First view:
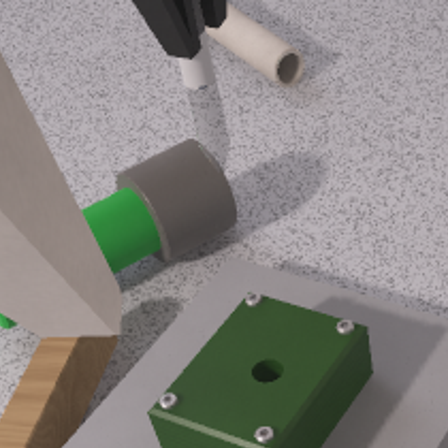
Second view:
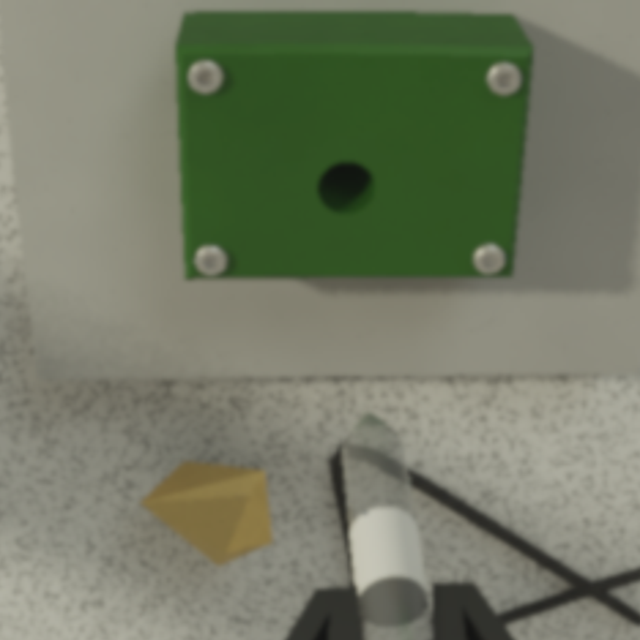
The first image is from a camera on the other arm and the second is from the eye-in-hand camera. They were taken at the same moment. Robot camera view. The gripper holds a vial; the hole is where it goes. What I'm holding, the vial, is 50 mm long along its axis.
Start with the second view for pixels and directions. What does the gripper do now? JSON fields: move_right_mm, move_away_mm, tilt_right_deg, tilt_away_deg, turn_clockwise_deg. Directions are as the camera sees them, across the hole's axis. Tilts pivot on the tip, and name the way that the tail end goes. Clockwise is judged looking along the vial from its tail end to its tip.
{"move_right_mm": 0.7, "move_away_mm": -1.0, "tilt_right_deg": -1, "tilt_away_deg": 0, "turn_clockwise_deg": 0}
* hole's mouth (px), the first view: (267, 370)
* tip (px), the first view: (220, 169)
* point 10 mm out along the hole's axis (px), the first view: (262, 348)
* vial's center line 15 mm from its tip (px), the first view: (208, 117)
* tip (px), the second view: (368, 418)
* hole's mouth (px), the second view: (346, 188)
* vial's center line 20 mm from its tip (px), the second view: (380, 508)
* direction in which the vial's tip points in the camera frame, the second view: [-0.08, -0.58, 0.81]
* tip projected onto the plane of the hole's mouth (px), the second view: (343, 193)
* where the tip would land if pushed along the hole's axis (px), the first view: (269, 372)
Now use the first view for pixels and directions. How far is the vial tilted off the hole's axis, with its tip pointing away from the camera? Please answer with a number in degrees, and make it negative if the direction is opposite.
-0.4
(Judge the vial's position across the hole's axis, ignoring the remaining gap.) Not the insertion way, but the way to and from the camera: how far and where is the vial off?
1 mm too close to the camera
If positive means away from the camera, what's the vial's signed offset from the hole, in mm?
-1 mm
